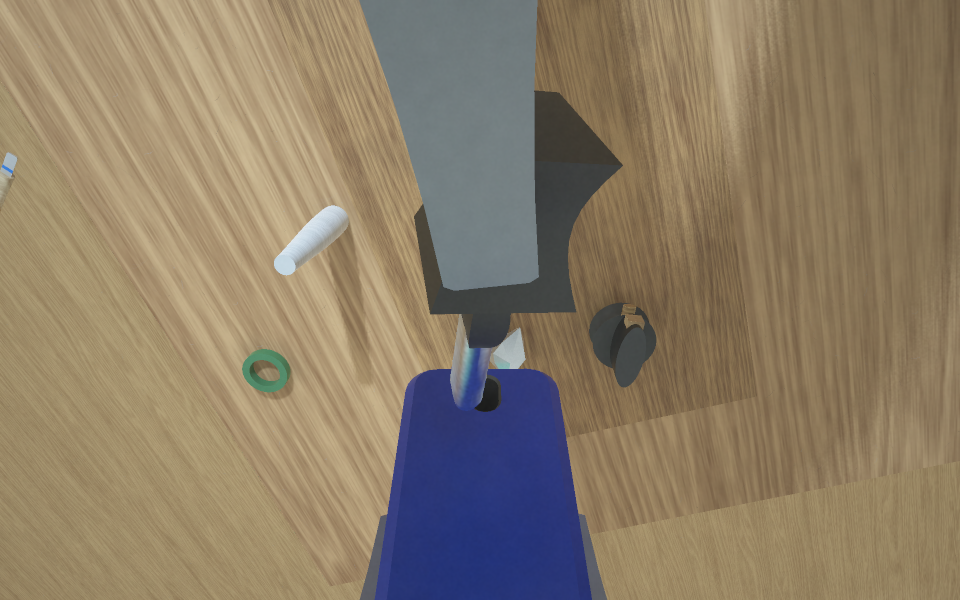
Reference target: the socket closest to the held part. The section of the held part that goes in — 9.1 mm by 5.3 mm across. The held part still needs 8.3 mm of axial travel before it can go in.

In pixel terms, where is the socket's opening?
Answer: (485, 392)

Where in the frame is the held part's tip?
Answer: (464, 396)

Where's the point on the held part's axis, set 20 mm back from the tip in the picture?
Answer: (478, 314)

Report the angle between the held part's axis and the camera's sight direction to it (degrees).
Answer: 42 degrees

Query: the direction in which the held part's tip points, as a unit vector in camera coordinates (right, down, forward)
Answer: [-0.13, 0.78, 0.61]

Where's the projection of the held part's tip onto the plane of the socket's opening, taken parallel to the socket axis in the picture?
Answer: (465, 425)

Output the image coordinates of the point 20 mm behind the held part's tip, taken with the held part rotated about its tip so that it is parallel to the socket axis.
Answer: (461, 312)

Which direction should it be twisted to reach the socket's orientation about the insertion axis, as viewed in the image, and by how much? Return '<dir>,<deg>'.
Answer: clockwise,10

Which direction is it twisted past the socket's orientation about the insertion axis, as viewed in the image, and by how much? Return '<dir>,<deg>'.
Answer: counterclockwise,10

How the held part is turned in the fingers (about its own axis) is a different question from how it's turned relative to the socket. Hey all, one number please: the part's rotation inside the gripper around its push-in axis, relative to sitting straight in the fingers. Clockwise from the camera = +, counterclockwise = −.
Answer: -10°

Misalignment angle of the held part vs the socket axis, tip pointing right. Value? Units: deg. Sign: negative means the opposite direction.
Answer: -8

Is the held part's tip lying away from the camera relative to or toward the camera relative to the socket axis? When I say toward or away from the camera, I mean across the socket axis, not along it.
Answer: toward

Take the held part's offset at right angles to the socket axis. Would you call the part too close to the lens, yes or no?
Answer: Yes
